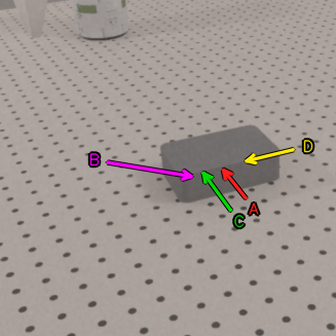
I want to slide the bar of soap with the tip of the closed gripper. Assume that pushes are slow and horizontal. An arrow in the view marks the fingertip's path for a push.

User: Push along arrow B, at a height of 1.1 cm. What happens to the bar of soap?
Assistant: It slides, and turns counterclockwise by about 20° (seen from above).
